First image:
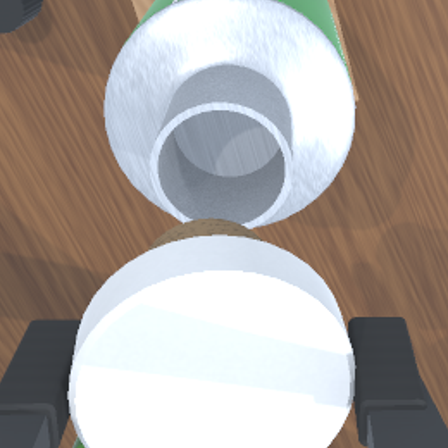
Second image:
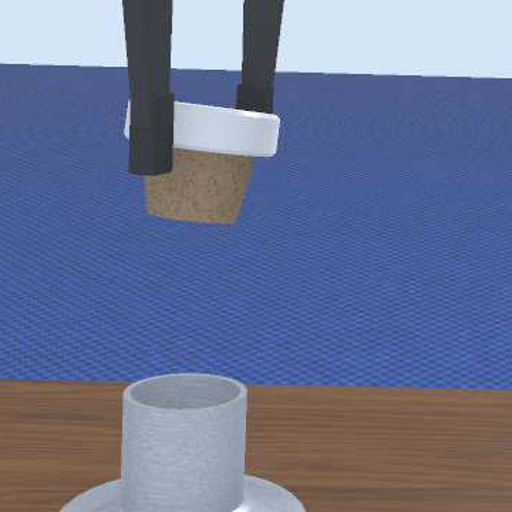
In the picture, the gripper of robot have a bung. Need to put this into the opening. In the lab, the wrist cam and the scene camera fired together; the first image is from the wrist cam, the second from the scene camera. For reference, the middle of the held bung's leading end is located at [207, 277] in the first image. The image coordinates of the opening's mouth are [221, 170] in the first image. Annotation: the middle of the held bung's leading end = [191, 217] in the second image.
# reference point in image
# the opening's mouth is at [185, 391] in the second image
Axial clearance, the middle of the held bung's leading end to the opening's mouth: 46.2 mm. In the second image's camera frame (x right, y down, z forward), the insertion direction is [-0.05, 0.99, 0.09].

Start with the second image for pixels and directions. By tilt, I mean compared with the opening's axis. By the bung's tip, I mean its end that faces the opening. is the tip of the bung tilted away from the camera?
no

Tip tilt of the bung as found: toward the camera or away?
As found, the tip is tilted 4° toward the camera.

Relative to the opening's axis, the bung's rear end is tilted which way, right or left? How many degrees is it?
6 degrees right

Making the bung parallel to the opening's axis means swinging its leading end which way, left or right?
right

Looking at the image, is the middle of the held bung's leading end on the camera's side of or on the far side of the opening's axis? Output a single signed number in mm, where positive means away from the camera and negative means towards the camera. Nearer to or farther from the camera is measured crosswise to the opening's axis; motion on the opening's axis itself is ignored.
1
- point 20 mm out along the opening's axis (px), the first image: [215, 210]
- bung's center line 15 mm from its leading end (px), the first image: [211, 333]
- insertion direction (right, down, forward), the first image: [-0.02, -0.34, 0.94]
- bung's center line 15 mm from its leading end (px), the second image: [198, 159]
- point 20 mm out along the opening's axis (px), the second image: [188, 316]
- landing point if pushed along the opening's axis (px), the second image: [185, 390]
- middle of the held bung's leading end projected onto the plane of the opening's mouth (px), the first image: [225, 168]
